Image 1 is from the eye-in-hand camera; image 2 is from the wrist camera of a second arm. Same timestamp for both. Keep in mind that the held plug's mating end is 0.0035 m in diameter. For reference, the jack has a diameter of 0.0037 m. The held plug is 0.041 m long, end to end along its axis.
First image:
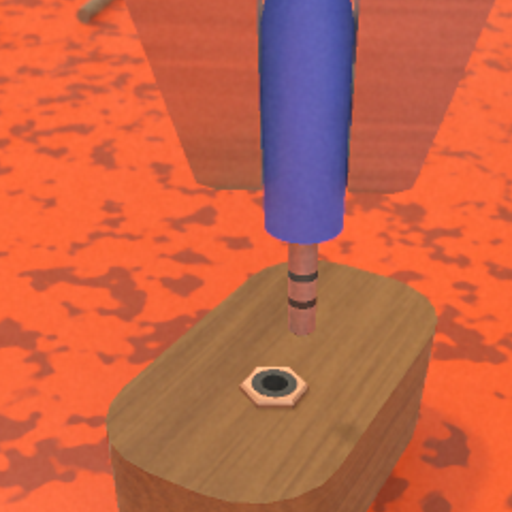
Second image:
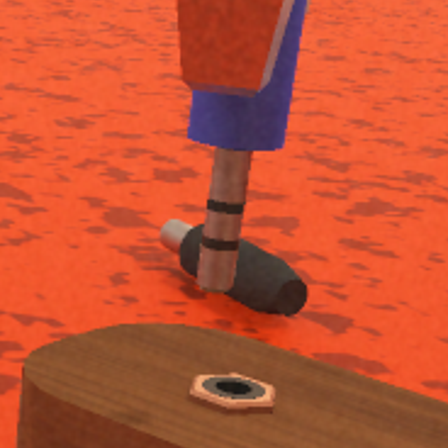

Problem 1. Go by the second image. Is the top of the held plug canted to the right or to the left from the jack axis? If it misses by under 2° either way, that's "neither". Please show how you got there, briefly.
Tip at (213, 289)
10 mm back along its center line: (228, 185)
If it were straight, that would be at (228, 185)
The difference has a component of 0.2 px to the right
At about 10.82 px/mm, that's 0.2 / 10.82 = 0.0 mm
Its top leans asin(0.0 / 10) = 0° that way
Answer: neither

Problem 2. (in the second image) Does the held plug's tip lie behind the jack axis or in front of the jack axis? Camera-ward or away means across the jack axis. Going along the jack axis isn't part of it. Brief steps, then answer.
The second image: tip at (213, 289), jack at (233, 387)
The first image: tip at (301, 330), jack at (274, 383)
Let g be the gap along the axis, d the offset away from the second image's camera, and s the offset to the right in the second image
s ≈ -3.3 mm
In the second image it looks 9.0 mm out along the axis: 0.94 g + 0.34 d = 9.0
In the first image it looks 3.1 mm across the axis (right is positive): -0.99 d - 0.1 s = 3.1
Solving: g = 10.6 mm, d = -2.8 mm
Answer: In front

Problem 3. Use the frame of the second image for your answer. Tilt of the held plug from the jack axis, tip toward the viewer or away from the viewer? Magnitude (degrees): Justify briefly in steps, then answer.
Tip at (213, 289)
10 mm back along its center line: (228, 185)
If it were straight, that would be at (228, 185)
The difference has a component of 1.0 px away from the viewer
At about 2.4 px/mm, that's 1.0 / 2.4 = 0.4 mm
Its top leans asin(0.4 / 10) = 2° that way, so its tip points toward the viewer
Answer: Toward, 2°

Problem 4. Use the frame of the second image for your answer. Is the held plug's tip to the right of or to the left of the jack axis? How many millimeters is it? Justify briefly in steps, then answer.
Tip at (213, 289), jack at (233, 387)
Gap along the axis ≈ 10.6 mm
Pushed straight in, it lands at (198, 393)
Its miss has a component of 33.6 px to the left
Scale that way ≈ 10.12 px/mm
Offset = 33.6 / 10.12 = 3.3 mm
Answer: Left, 3.3 mm
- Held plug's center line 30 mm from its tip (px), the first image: (306, 72)
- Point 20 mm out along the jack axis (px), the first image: (279, 248)
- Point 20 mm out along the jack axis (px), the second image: (264, 189)
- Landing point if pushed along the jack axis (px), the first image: (297, 397)

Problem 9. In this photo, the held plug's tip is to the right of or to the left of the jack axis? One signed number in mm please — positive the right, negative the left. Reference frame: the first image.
3.2

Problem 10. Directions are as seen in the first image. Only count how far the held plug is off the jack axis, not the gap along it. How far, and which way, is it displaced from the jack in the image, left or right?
3.2 mm right
